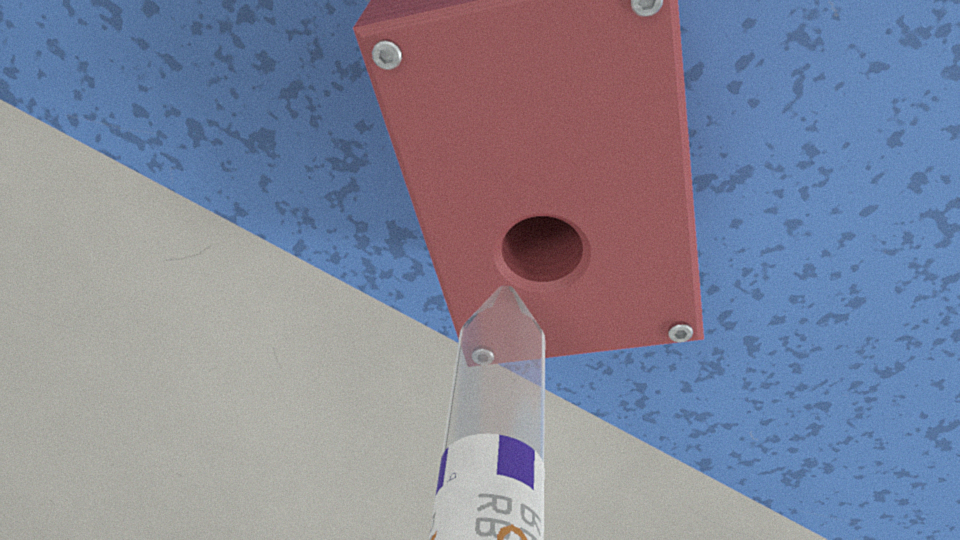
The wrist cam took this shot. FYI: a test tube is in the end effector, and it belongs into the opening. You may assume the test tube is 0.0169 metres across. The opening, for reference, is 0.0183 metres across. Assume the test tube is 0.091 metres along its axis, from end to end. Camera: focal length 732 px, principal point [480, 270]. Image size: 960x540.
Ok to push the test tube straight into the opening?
Not yet. Shift the test tube 7 mm right and 2 mm closer to the camera. Then guide it straight in.

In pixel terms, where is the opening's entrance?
[542, 254]

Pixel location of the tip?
[505, 293]

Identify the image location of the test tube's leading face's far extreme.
[505, 300]

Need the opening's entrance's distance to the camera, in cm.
16.4 cm

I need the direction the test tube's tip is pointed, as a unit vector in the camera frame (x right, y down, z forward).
[0.08, -0.60, 0.80]

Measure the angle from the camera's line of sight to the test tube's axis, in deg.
38.9 deg

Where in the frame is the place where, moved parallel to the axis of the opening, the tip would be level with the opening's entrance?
[508, 260]
